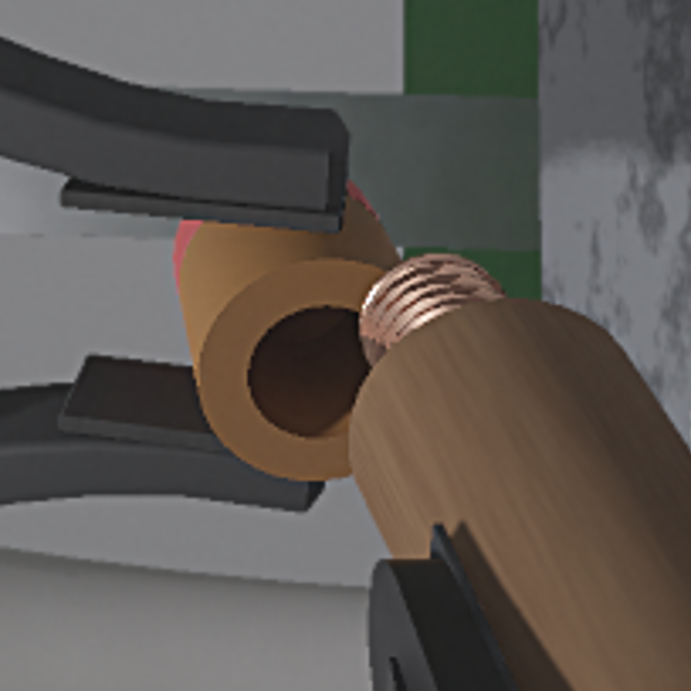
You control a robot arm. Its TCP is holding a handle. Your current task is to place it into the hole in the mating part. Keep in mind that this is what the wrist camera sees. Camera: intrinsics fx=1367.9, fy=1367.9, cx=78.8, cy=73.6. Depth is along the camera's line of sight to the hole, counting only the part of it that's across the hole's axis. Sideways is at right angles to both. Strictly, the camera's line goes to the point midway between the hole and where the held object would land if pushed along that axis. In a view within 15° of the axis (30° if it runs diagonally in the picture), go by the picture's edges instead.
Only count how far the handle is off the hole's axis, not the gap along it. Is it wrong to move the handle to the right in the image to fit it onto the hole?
Yes
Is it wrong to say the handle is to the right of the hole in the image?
No
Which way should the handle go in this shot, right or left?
It should go left.
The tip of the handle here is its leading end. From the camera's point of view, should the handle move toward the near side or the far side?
Toward the far side.
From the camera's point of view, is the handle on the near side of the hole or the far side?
The near side.
